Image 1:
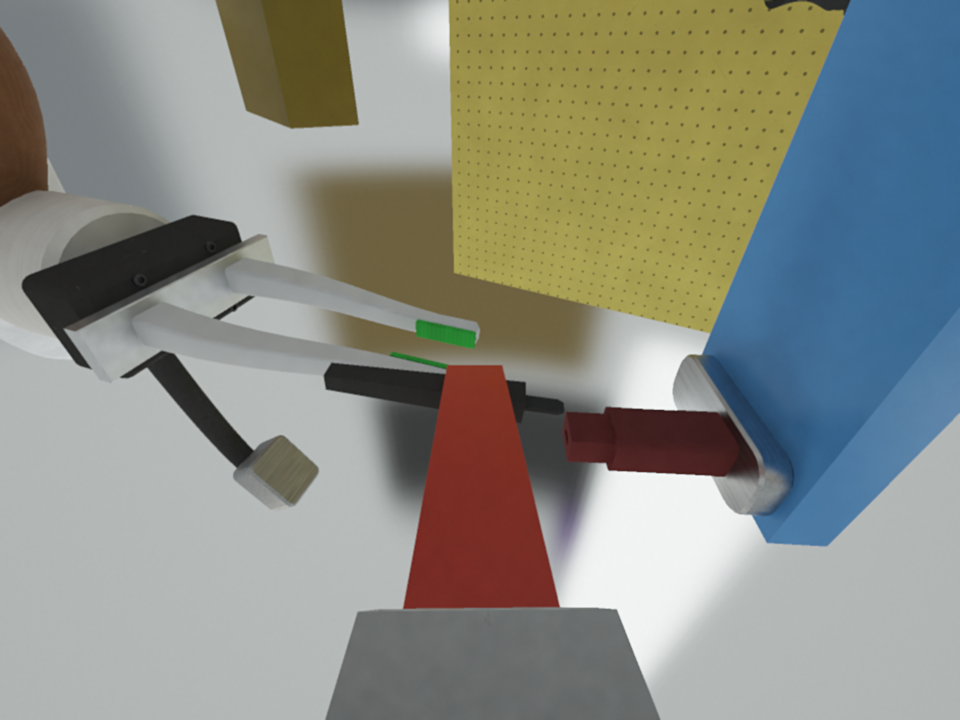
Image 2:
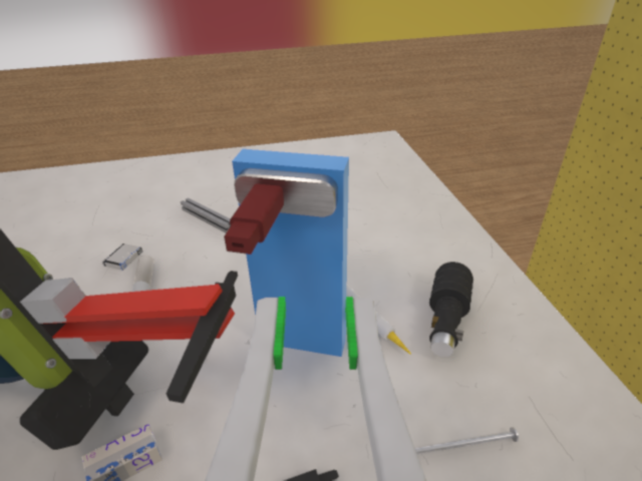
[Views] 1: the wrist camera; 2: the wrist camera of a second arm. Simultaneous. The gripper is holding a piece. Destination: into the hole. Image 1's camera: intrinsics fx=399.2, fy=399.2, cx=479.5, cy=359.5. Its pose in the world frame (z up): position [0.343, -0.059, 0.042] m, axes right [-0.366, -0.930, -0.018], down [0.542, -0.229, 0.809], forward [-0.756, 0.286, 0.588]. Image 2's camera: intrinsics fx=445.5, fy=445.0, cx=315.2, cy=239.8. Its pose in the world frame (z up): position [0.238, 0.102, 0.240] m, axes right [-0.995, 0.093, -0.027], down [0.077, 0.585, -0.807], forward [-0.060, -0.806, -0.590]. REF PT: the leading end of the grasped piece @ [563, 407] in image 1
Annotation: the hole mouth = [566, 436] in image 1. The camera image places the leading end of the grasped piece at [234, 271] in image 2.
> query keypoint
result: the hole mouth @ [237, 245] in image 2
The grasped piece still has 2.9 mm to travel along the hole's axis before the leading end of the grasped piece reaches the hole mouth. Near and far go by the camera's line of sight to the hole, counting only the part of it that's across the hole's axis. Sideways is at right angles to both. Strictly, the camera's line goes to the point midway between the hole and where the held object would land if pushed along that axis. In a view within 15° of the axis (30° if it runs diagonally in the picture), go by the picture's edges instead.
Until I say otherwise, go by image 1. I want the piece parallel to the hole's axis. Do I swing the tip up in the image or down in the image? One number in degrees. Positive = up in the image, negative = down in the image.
5
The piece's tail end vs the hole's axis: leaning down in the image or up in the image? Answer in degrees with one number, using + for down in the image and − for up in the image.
-5
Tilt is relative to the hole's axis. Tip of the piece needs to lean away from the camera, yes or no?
No
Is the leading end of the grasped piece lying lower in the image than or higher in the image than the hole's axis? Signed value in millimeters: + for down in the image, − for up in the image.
-7.6
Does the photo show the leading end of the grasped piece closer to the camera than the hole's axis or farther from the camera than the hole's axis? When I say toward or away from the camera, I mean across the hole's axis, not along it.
closer
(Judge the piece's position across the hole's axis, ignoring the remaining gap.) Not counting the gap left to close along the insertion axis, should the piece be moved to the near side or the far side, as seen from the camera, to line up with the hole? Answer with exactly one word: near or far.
far
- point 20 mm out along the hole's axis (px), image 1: [496, 432]
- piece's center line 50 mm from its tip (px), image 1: [373, 382]
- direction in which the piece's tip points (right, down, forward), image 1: [0.99, 0.13, -0.01]
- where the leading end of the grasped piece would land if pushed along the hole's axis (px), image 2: [236, 267]
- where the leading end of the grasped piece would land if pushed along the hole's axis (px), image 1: [574, 408]
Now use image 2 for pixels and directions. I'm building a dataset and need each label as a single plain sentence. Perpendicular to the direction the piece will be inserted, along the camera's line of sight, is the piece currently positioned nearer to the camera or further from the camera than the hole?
It is positioned further from the camera.
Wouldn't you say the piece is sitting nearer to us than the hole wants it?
No
